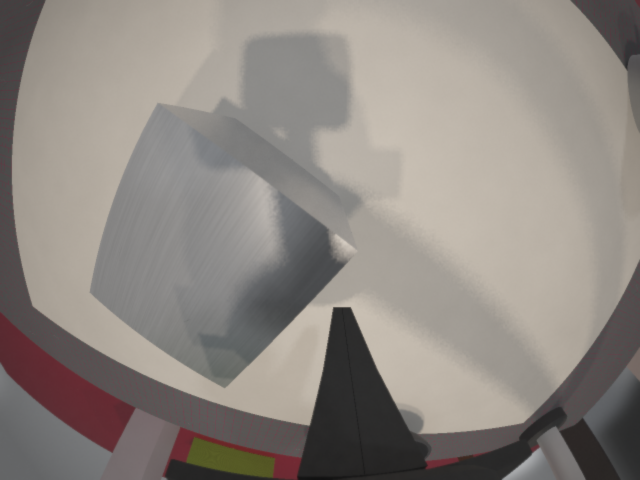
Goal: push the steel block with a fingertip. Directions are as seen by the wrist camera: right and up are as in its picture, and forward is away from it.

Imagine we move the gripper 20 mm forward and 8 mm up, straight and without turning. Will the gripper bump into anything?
No.

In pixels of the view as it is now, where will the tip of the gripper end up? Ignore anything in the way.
(338, 293)

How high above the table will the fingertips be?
14 mm

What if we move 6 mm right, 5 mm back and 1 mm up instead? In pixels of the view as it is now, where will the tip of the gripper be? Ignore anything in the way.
(356, 320)

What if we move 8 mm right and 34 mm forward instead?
(349, 301)
